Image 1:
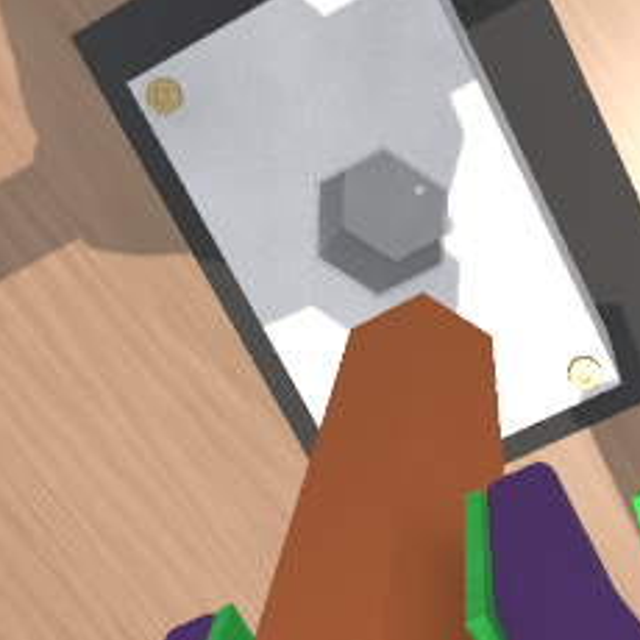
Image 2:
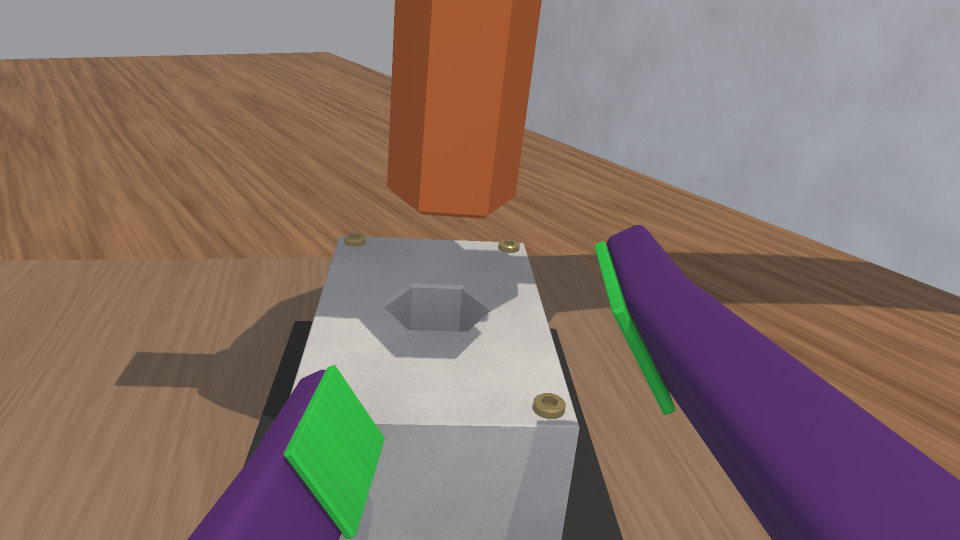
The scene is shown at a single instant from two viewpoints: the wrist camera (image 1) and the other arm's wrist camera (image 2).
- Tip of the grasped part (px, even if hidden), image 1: (419, 369)
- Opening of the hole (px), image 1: (379, 224)
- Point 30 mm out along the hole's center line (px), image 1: (360, 251)
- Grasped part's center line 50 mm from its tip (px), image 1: (407, 481)
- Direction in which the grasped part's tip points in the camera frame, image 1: [0.06, -0.38, 0.92]
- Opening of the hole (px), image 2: (437, 306)
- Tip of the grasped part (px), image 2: (451, 196)
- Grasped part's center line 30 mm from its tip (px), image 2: (464, 51)
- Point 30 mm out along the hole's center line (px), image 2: (443, 197)
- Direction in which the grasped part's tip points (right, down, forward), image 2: [-0.10, 0.88, 0.46]
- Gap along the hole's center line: 37.8 mm
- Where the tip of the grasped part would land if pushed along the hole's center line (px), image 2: (442, 348)
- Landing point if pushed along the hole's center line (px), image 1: (434, 319)

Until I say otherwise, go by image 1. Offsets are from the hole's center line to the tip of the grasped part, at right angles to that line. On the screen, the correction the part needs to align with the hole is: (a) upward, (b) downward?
(a) upward

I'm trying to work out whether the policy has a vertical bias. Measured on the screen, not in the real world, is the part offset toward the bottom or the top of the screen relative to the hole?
Bottom

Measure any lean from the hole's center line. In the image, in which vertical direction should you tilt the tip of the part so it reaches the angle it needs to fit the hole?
Down

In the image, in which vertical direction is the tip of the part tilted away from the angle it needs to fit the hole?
Up

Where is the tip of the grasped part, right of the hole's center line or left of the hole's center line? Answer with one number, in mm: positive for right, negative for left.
10.8

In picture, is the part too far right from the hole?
Yes

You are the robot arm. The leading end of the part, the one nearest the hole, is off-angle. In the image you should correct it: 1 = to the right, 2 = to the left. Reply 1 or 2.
1

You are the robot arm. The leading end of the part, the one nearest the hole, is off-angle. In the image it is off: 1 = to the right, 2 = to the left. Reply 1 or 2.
2

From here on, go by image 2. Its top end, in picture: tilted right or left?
right
